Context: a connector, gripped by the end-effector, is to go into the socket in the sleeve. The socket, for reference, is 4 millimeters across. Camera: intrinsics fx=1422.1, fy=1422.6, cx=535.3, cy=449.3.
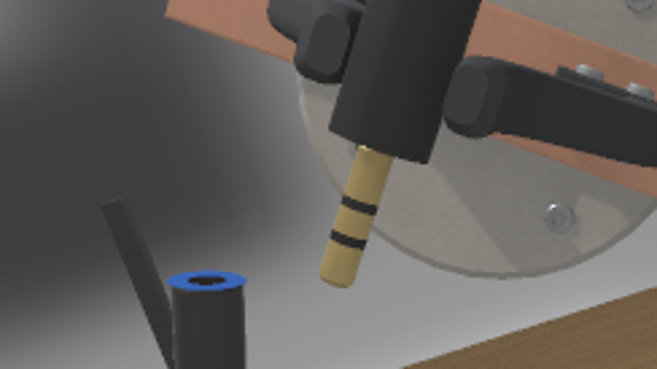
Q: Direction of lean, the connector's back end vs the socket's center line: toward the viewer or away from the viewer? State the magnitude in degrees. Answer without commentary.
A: away, 1.4°

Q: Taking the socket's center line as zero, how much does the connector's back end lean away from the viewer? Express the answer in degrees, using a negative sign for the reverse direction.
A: 1.4

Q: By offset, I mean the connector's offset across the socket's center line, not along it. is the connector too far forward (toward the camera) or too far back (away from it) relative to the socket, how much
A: too far forward, 9.3 mm

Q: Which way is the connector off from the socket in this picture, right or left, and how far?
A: Right, 12.5 mm

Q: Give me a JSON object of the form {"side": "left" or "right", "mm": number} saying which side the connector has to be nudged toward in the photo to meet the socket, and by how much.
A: {"side": "left", "mm": 12.5}

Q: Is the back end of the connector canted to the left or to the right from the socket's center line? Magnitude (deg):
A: right, 18.0°

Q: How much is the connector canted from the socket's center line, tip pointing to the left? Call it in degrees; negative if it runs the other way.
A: 18.0

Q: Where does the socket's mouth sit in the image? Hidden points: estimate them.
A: [207, 280]

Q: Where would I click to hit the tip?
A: [334, 283]

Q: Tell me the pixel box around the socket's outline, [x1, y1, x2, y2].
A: [187, 275, 227, 285]

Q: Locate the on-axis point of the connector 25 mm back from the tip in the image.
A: [414, 32]

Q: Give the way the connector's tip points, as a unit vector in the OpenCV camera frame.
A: [-0.34, 0.91, 0.26]

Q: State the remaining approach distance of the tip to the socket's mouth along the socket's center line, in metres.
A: 0.0020 m

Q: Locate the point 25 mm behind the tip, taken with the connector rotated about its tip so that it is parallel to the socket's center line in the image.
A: [331, 16]

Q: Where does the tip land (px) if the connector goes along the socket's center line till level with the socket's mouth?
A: [334, 303]

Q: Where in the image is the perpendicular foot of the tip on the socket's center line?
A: [206, 262]
